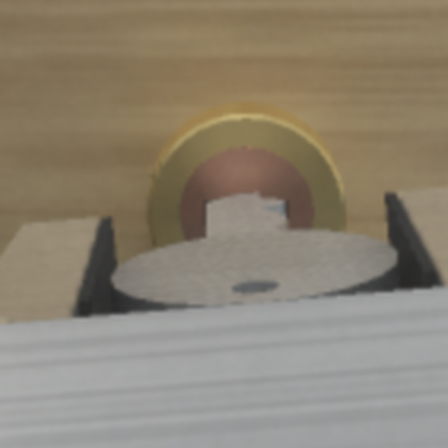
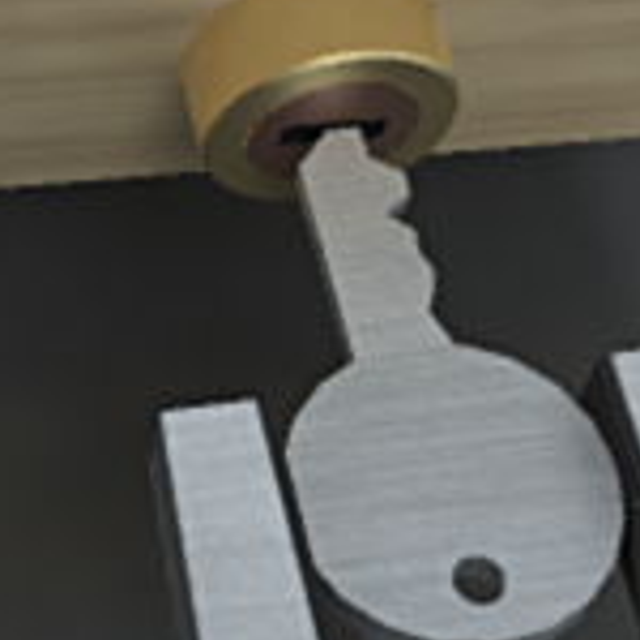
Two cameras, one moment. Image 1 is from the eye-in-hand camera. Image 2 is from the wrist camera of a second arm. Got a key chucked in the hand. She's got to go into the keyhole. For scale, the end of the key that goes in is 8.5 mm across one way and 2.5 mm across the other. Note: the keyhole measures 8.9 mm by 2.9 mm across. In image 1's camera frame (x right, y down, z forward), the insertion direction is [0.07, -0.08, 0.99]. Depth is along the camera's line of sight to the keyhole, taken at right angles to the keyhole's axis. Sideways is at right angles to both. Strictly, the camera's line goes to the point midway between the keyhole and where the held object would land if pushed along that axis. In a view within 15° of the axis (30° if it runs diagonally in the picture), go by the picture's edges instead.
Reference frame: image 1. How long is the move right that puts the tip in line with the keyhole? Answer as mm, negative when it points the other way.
0.0

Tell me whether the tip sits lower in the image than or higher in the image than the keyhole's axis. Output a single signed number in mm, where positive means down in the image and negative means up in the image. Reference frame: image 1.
-1.2

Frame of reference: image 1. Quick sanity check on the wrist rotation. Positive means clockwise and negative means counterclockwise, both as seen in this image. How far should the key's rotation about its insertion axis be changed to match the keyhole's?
5°

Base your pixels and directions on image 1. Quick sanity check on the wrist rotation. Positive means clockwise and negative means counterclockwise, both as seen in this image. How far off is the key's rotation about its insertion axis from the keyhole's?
-5°
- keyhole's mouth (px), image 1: (246, 212)
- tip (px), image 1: (247, 205)
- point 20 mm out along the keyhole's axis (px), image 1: (251, 257)
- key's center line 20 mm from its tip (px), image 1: (251, 248)
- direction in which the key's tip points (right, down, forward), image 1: [0.07, -0.08, 0.99]
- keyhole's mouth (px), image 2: (332, 131)
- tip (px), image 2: (340, 137)
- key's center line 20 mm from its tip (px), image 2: (402, 348)
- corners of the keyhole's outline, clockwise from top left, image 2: (283, 125), (389, 117), (380, 137), (276, 145)
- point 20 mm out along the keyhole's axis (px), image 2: (394, 341)
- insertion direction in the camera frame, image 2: [-0.11, -0.84, 0.54]
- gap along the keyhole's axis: 1.4 mm
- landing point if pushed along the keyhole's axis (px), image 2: (336, 123)
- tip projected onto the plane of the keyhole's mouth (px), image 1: (247, 202)

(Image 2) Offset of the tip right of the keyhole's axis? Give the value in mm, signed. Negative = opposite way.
0.5
